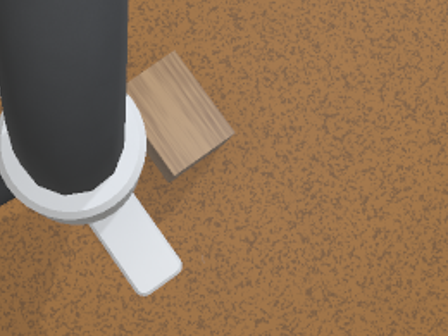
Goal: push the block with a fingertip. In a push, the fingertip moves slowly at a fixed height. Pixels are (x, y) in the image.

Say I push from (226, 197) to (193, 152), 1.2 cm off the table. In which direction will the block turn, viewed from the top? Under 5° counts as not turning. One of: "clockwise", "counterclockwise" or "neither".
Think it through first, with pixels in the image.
In the image, it goes mostly up.
The center of mass is at (171, 119).
The push's line passes through the center of mass.
Pushing up, through the center of mass, slides it with almost no turn.
Answer: neither
